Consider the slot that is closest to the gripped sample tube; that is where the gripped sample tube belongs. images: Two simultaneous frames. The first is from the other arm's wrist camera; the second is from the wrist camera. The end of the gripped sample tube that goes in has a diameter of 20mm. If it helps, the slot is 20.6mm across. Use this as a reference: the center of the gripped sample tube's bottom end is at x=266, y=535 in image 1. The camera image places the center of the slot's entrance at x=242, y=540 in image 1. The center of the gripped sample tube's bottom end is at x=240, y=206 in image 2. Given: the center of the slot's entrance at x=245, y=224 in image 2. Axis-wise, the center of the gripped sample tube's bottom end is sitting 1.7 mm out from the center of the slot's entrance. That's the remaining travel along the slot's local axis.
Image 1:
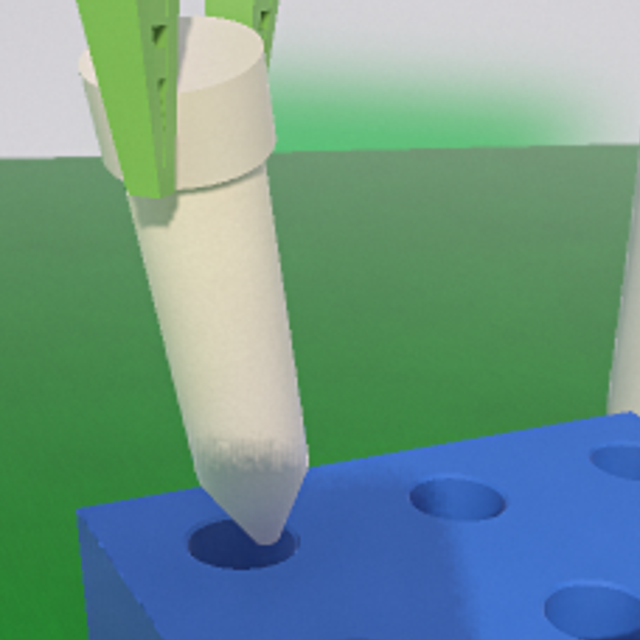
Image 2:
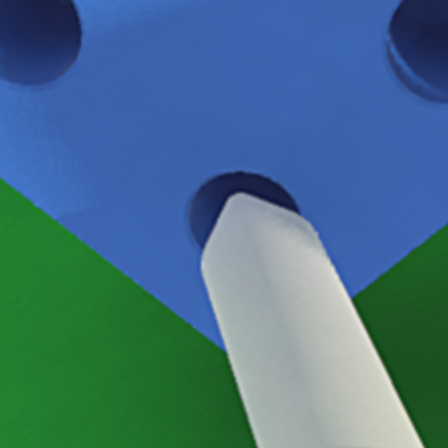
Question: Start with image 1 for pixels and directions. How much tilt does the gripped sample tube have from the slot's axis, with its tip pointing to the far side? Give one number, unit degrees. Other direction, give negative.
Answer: +16
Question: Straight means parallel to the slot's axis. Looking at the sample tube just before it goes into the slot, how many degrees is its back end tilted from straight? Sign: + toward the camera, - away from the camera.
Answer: +16°
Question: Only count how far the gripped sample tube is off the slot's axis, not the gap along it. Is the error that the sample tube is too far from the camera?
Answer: No
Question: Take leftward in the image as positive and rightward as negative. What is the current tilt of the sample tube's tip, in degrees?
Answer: -8°
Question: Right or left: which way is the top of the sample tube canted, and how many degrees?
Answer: Left, 8 degrees
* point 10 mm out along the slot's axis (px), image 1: x=241, y=493
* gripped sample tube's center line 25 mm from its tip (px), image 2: x=272, y=284
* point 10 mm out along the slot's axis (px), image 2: x=239, y=253
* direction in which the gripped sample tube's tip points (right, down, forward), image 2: [-0.33, -0.63, 0.70]
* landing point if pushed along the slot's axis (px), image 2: x=241, y=201
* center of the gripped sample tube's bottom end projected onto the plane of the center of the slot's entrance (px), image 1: x=266, y=543
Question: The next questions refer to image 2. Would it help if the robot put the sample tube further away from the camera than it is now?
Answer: Yes
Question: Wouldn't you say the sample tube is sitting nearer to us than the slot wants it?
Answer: Yes
